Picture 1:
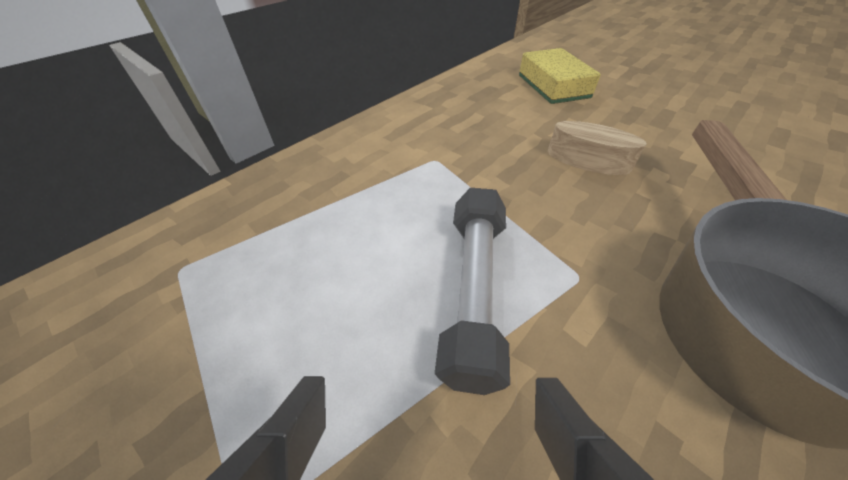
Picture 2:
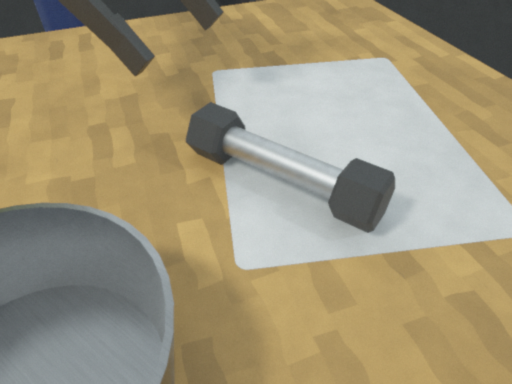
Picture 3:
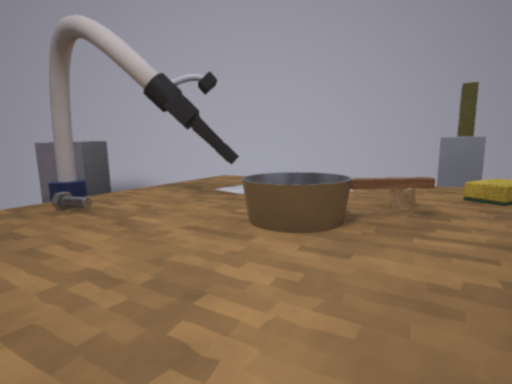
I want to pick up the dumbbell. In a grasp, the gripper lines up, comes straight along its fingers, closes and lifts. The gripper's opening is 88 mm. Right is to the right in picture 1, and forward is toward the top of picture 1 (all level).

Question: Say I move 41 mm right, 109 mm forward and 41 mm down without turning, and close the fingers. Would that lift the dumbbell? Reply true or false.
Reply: false
